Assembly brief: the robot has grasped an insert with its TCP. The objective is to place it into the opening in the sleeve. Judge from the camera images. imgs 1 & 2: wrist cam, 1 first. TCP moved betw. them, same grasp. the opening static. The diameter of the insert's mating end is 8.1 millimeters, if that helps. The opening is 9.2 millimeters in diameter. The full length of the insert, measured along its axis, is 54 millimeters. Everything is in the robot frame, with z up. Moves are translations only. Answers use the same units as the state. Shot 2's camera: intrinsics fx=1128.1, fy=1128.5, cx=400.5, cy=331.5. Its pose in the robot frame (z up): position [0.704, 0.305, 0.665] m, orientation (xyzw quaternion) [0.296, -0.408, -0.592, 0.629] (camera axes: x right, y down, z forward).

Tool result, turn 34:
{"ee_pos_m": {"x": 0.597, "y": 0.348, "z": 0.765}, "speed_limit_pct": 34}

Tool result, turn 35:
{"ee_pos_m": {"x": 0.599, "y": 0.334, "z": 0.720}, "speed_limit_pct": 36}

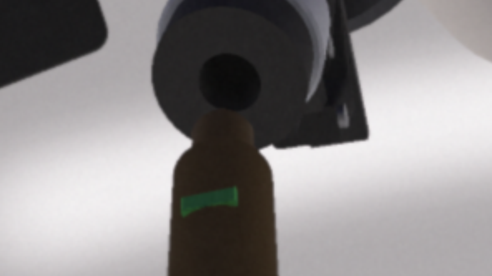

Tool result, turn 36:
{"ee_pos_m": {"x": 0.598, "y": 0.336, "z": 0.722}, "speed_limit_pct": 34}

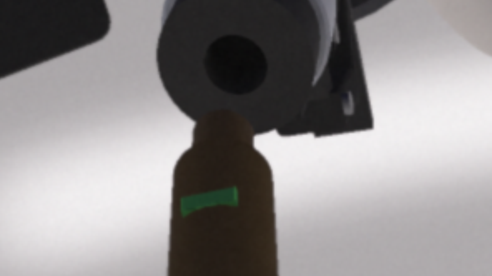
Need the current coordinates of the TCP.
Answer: {"x": 0.598, "y": 0.336, "z": 0.722}
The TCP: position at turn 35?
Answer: {"x": 0.599, "y": 0.334, "z": 0.720}
